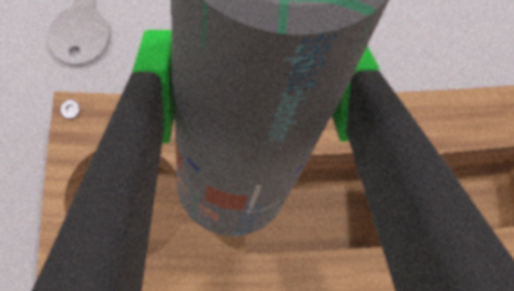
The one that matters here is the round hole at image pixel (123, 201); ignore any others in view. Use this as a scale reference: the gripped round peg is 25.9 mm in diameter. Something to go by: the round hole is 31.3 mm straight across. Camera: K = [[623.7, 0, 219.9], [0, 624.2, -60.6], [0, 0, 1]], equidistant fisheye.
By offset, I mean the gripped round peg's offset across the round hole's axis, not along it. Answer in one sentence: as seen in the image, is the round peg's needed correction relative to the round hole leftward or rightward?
Its needed correction is leftward.

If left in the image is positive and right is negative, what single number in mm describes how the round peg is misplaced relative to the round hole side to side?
-27.2 mm

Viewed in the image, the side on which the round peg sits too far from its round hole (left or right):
Right

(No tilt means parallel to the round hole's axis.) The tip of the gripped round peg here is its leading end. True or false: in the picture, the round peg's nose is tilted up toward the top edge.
False

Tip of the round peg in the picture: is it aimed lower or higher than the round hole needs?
lower

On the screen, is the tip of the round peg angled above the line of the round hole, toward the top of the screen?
No

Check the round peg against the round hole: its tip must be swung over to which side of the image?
Right

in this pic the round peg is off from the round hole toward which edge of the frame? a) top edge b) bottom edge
a

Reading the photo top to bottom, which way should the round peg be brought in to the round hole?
Toward the bottom
